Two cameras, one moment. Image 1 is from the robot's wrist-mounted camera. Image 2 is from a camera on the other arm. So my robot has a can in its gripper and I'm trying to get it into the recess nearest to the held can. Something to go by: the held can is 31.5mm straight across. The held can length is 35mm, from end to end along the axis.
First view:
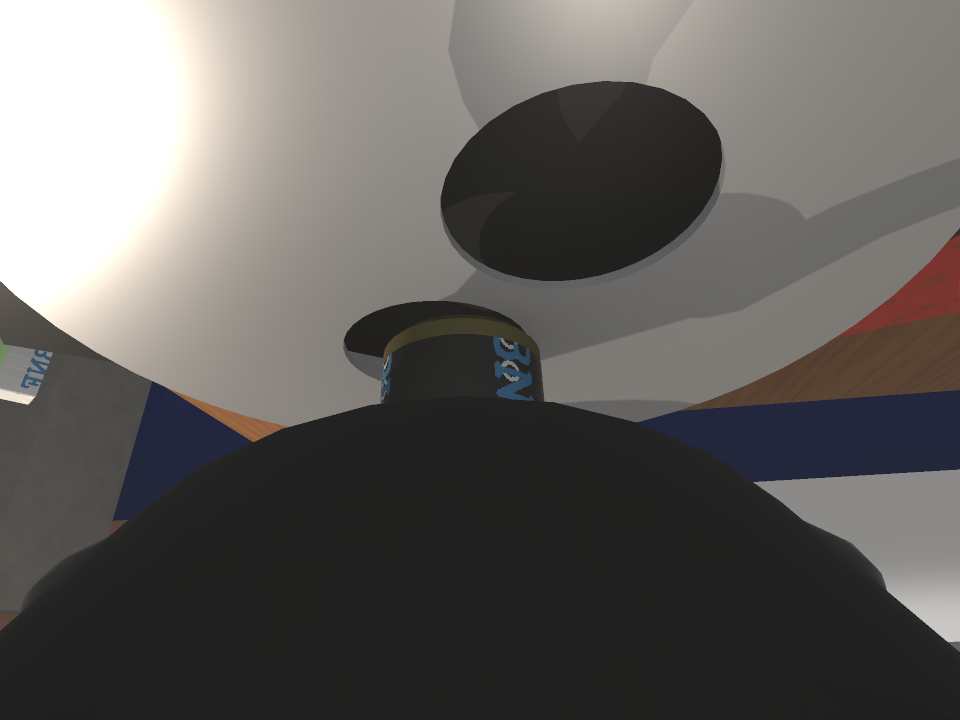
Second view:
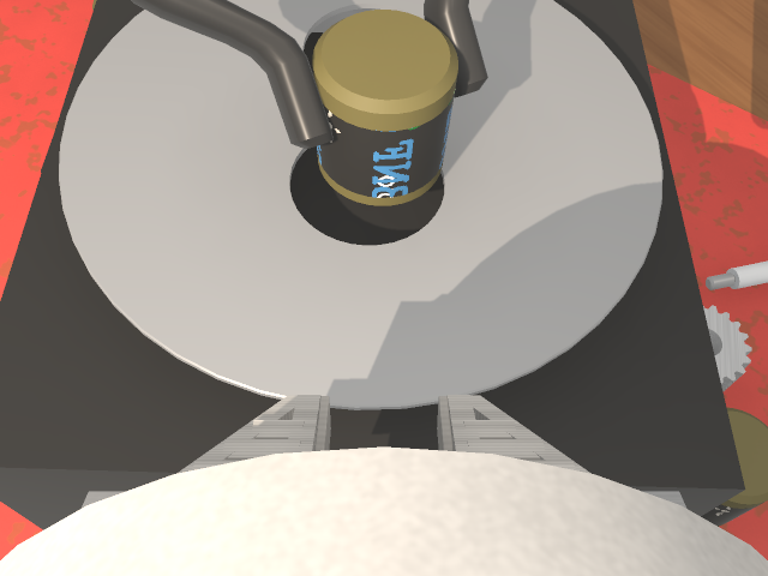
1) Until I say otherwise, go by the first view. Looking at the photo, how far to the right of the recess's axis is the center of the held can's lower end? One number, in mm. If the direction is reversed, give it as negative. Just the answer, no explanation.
+5.1
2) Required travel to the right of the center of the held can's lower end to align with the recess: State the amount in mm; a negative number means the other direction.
-5.1
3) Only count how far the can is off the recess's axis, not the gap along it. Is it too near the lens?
Yes
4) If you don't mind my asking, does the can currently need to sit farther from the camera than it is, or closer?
farther
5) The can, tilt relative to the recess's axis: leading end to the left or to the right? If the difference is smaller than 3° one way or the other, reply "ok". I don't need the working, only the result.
ok
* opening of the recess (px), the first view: [437, 352]
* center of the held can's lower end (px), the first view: [462, 350]
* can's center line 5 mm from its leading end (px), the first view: [462, 372]
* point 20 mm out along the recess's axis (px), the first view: [437, 443]
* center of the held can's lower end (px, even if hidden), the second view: [380, 160]
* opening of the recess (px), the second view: [367, 180]
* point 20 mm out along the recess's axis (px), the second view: [369, 125]
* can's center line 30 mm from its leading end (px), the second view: [385, 71]
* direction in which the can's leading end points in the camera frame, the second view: [-0.04, 0.51, 0.86]
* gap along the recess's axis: 1.5 mm
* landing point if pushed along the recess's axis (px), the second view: [379, 164]
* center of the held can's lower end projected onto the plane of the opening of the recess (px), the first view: [462, 344]
